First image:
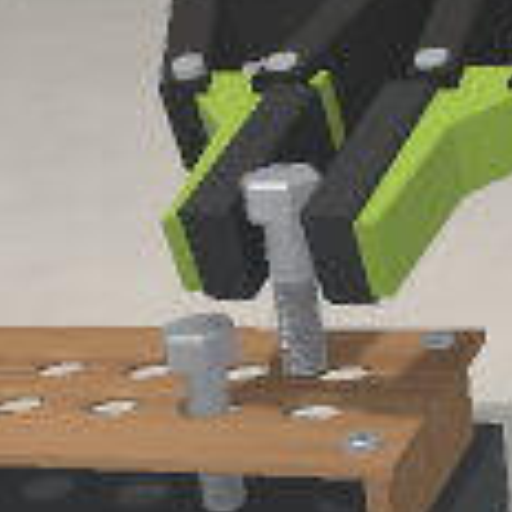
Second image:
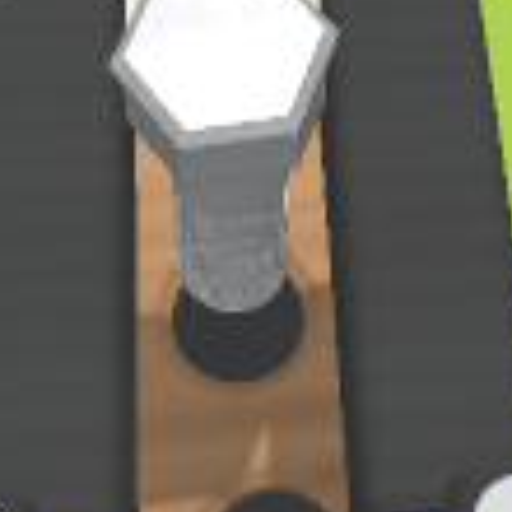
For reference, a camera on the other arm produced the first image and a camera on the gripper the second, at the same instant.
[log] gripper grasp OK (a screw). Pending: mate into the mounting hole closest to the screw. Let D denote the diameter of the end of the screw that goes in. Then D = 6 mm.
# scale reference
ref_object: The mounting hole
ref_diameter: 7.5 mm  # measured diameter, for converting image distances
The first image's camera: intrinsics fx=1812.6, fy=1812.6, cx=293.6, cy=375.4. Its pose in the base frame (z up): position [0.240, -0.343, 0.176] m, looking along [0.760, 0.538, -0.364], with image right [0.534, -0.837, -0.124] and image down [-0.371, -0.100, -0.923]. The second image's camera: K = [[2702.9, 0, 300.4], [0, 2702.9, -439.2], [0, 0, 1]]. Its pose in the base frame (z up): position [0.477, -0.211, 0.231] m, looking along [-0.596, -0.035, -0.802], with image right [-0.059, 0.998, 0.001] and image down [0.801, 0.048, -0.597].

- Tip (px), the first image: (305, 367)
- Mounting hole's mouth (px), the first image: (312, 405)
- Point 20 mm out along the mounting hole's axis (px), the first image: (293, 262)
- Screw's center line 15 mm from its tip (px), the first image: (291, 258)
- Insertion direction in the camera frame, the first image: [0.12, 0.92, 0.36]
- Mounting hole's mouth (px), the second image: (237, 311)
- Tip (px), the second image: (233, 261)
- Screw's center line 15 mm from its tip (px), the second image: (228, 144)
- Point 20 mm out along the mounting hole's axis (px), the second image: (230, 161)
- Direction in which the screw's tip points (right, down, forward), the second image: [0.00, 0.60, 0.80]
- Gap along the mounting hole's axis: 5.7 mm
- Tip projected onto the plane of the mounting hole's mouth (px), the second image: (235, 301)
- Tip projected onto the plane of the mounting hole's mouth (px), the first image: (310, 407)
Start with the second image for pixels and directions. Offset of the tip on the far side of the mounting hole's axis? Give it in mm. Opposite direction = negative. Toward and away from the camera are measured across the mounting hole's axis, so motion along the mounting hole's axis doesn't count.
+0.6
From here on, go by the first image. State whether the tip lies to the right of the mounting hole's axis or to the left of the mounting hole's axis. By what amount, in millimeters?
Left, 0.2 mm
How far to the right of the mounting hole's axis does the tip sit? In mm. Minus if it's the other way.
-0.2
